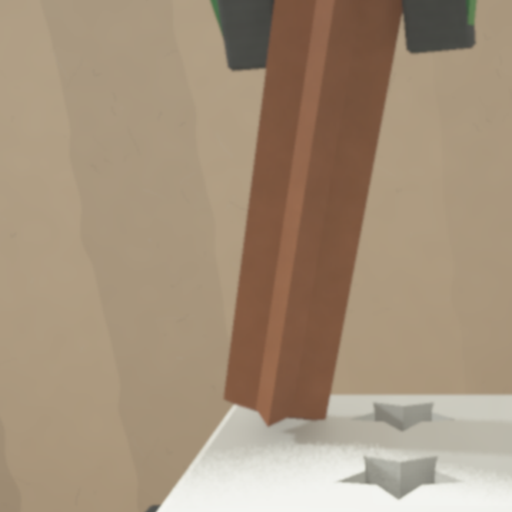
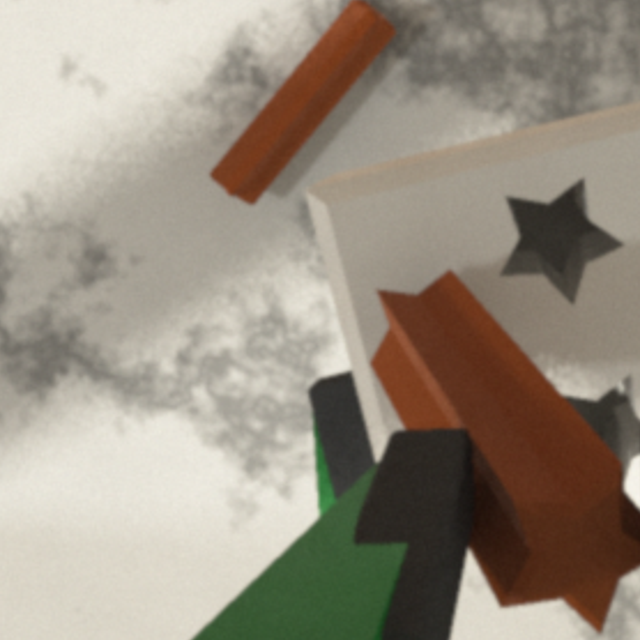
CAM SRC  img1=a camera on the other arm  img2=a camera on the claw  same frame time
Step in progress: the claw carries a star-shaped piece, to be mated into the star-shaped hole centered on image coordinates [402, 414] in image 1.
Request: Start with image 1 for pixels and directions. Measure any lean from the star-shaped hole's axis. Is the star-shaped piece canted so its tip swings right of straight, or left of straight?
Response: Left
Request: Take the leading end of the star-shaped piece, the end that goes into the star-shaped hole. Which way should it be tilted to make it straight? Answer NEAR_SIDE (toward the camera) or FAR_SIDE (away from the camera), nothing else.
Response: NEAR_SIDE
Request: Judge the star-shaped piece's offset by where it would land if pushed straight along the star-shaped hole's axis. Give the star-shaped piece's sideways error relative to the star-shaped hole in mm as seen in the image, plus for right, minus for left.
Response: -17.9 mm
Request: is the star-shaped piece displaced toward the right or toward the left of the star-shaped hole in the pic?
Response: toward the left
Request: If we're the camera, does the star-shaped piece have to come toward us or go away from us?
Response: away from us
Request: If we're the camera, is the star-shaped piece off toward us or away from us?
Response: toward us
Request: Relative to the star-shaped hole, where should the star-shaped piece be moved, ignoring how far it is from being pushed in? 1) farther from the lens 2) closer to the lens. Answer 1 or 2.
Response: 1
